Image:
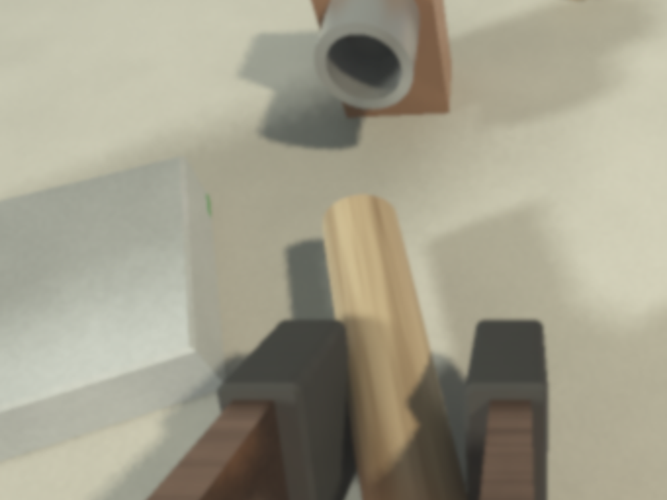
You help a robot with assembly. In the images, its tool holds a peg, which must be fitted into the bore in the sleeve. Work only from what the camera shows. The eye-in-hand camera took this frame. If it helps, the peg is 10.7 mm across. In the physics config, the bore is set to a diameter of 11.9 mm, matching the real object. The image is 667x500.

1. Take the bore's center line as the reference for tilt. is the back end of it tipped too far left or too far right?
right
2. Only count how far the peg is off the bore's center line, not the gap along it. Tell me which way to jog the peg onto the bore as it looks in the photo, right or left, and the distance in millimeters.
Left, 4 millimeters
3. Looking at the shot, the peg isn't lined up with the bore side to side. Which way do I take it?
Left
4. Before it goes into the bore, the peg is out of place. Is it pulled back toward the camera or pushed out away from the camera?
Pushed out
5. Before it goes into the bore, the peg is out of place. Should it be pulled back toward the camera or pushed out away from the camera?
Pulled back
